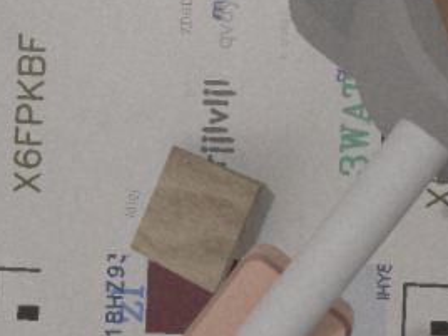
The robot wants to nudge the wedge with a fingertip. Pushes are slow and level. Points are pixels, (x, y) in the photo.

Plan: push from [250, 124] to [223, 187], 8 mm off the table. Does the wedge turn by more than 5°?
No.
